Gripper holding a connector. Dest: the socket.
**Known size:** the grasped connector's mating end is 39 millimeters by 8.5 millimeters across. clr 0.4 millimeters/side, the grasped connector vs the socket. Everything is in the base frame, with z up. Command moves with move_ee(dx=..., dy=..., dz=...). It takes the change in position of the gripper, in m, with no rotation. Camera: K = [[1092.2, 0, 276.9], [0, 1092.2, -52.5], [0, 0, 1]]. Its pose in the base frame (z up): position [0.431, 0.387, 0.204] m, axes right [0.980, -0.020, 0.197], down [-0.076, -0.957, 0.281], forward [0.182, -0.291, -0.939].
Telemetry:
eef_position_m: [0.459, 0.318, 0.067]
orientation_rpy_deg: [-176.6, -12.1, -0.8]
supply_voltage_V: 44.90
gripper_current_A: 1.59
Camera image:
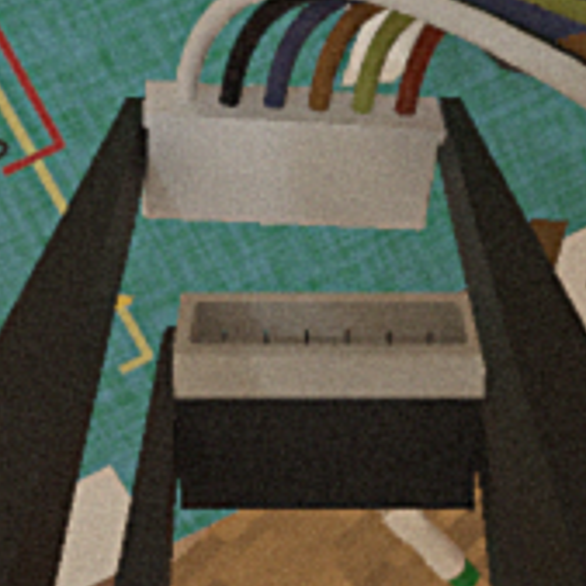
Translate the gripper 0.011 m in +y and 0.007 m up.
move_ee(dx=0.000, dy=0.011, dz=0.007)

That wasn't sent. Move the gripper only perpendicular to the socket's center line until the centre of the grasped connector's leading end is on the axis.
move_ee(dx=0.006, dy=0.000, dz=0.002)

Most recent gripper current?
1.59 A
